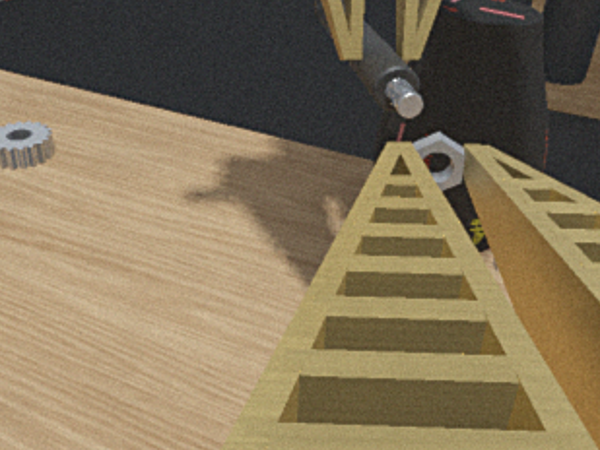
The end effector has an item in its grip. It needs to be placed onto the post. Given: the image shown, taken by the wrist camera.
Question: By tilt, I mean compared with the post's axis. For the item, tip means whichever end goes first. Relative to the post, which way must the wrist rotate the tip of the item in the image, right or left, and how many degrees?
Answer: Left, 15.7 degrees

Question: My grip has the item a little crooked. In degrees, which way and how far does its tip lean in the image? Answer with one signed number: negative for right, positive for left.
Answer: -15.7°

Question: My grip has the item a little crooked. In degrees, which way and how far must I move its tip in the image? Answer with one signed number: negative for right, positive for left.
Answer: 15.7°

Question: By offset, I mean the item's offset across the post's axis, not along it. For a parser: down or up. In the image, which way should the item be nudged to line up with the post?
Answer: up
